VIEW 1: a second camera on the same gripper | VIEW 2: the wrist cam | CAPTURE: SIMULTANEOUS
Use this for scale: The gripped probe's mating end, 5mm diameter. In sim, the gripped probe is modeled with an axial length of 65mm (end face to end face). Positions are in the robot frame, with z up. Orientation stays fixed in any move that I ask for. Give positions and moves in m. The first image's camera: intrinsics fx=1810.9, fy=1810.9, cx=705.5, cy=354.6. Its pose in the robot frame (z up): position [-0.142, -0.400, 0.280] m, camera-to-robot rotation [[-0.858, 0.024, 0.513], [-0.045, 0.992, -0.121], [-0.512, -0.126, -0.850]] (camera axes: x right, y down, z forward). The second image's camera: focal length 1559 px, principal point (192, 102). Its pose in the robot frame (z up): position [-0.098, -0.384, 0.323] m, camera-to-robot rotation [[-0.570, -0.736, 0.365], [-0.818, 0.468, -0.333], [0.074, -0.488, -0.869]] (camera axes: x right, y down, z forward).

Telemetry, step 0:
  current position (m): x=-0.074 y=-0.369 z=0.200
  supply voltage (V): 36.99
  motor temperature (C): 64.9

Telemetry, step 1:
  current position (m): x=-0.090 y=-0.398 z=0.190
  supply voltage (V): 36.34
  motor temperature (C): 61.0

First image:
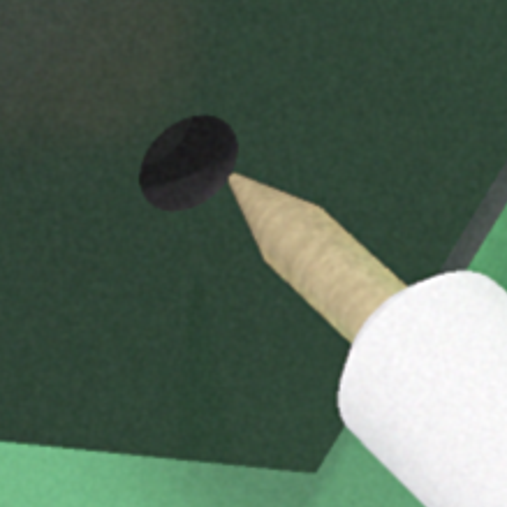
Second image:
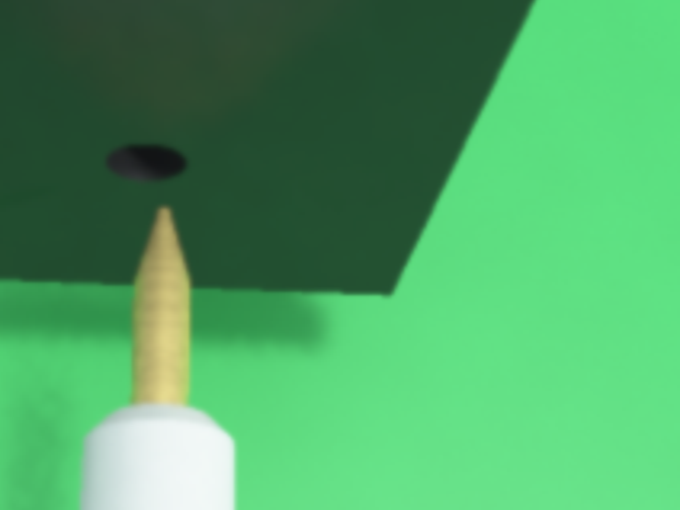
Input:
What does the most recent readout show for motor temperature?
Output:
61.0 C

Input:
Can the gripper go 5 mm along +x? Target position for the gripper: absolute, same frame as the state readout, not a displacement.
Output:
x=-0.085 y=-0.398 z=0.190

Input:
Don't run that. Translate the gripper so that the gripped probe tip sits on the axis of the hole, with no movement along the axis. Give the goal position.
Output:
x=-0.089 y=-0.397 z=0.189
